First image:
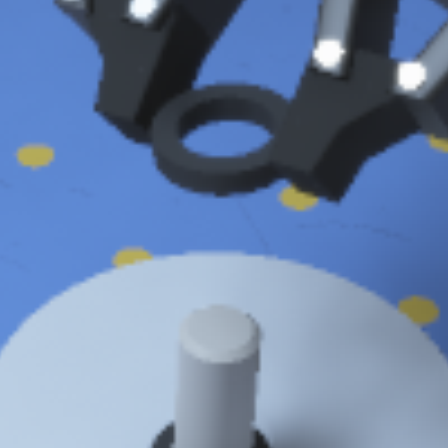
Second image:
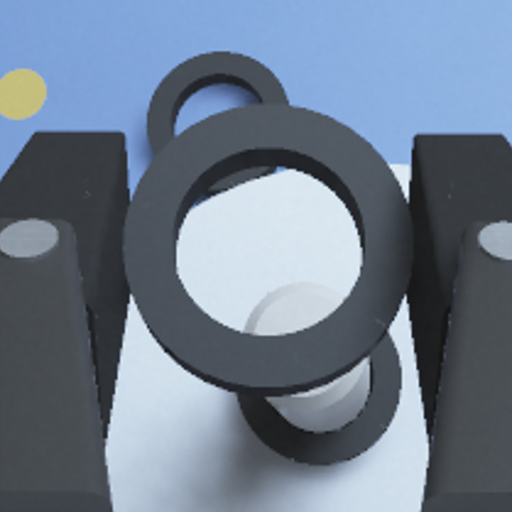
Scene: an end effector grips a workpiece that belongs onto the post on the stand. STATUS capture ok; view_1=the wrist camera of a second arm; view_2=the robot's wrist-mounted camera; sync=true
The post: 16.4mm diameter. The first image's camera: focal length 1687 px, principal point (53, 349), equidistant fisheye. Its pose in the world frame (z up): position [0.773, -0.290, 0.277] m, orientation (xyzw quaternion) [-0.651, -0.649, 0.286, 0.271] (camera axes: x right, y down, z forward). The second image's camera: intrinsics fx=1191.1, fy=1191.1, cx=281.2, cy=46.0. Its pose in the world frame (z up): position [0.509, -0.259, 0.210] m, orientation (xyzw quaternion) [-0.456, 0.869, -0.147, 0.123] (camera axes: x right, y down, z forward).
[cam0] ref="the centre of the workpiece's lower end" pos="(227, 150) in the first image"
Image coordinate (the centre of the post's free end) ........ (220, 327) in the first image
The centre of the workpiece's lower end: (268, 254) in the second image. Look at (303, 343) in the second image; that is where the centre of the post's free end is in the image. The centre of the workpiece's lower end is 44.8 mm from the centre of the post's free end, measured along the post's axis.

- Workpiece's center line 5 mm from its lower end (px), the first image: (225, 127)
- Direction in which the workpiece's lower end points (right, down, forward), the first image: [0.13, 0.72, 0.69]
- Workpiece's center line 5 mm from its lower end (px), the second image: (268, 239)
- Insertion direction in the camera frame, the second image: [0.08, 0.37, 0.93]
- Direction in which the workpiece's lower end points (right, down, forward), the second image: [-0.01, 0.43, 0.90]
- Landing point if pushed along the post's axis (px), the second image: (299, 325)
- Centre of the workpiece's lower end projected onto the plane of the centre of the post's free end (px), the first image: (216, 335)

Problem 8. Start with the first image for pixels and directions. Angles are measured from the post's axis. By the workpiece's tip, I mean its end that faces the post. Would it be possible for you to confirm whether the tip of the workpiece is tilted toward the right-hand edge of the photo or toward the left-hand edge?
It is tilted toward the right-hand edge.

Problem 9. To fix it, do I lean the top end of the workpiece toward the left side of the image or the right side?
Right side

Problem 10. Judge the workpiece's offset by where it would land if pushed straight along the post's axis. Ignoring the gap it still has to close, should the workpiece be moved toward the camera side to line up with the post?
No

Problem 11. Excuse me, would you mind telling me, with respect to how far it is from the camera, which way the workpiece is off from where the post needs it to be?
Too near the camera
